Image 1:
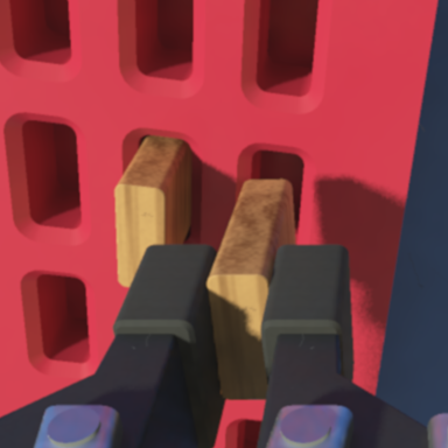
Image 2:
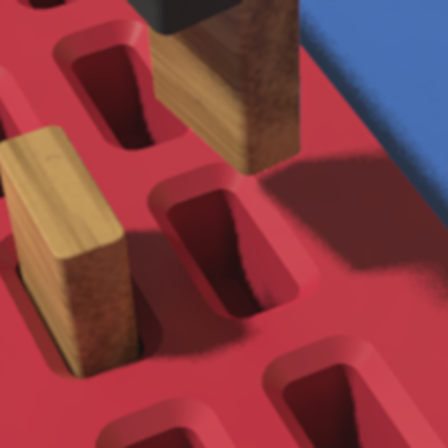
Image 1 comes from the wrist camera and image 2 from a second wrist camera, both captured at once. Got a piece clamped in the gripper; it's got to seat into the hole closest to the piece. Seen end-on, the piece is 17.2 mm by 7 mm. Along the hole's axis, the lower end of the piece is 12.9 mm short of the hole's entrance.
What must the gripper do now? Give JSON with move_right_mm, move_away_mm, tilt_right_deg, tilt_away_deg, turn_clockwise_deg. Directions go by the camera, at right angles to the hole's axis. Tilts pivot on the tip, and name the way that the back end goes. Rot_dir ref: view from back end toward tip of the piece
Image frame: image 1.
{"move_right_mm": -0.6, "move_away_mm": 2.8, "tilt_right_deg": 0, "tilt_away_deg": 4, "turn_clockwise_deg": 8}
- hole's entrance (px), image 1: [273, 209]
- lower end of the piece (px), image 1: [271, 234]
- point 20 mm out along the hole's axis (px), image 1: [257, 273]
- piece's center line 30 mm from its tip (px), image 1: [243, 339]
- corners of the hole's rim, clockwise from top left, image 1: [250, 153], [304, 160], [295, 261], [245, 255]
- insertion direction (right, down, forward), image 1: [-0.01, -0.54, 0.84]
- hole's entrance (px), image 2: [231, 237]
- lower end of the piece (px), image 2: [226, 121]
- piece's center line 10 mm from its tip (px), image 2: [220, 31]
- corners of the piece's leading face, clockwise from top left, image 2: [150, 93], [207, 67], [305, 151], [246, 180]
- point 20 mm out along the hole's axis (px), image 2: [227, 82]
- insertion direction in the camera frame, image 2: [0.03, 0.54, 0.84]
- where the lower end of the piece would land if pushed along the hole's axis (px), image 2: [228, 218]
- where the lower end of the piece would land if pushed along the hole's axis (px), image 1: [281, 195]
